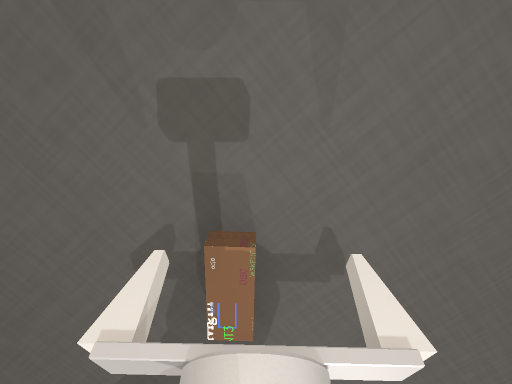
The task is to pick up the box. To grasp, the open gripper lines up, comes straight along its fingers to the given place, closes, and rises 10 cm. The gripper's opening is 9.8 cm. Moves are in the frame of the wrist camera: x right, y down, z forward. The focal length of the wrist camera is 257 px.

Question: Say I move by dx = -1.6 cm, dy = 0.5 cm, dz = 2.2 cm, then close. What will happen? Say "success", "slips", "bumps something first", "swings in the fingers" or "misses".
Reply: success

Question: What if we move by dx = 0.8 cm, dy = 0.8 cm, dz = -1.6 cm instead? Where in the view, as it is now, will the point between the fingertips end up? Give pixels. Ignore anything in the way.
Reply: (274, 283)

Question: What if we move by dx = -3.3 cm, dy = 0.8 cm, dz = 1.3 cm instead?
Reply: (202, 265)
